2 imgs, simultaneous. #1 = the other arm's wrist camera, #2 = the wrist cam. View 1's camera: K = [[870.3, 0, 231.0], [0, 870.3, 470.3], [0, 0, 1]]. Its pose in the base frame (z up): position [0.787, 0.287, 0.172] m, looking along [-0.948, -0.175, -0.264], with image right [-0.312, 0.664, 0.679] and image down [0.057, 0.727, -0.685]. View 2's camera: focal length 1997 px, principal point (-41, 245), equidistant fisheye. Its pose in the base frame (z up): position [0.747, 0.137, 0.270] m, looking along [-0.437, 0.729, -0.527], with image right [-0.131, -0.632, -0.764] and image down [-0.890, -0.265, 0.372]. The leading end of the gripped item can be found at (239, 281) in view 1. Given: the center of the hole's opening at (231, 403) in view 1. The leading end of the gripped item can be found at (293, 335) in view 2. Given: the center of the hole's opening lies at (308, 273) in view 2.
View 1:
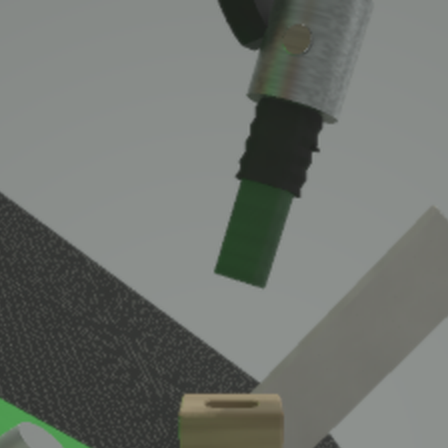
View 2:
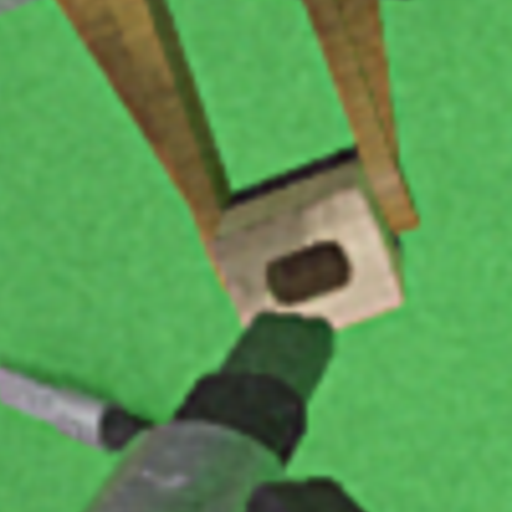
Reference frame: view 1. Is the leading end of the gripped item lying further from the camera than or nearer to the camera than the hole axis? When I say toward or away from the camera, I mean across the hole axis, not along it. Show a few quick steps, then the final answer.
View 1: tip at (239, 281), hole at (231, 403)
View 2: tip at (293, 335), hole at (308, 273)
Let g be the gap along the axis, d the offset away from view 1's camera, and s the offset to the right in view 1
s ≈ 1.2 mm
In view 1 it looks 18.5 mm out along the axis: 0.97 g + 0.26 d = 18.5
In view 2 it looks 5.6 mm out along the axis: 0.22 g + 0.86 d + 0.47 s = 5.6
Solving: g = 18.8 mm, d = 1.0 mm
=> Further

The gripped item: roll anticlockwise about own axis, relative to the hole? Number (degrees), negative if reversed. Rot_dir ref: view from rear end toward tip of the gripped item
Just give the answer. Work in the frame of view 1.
-22

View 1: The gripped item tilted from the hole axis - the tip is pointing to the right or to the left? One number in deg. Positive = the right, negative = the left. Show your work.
Tip at (239, 281)
30 mm back along its center line: (300, 79)
If it were straight, that would be at (239, 64)
The difference has a component of 61.9 px to the right
At about 7.0 px/mm, that's 61.9 / 7.0 = 8.8 mm
Its rear end leans asin(8.8 / 30) = 17° that way, so its tip points to the left
=> -17

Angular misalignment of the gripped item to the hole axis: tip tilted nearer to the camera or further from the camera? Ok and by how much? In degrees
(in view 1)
Nearer, 7°
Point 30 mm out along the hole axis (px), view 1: (231, 205)
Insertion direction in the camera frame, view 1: [0.00, 0.94, 0.33]
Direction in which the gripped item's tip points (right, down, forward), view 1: [-0.30, 0.93, 0.21]
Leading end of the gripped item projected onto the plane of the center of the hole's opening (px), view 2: (301, 287)
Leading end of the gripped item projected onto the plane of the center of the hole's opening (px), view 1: (238, 401)
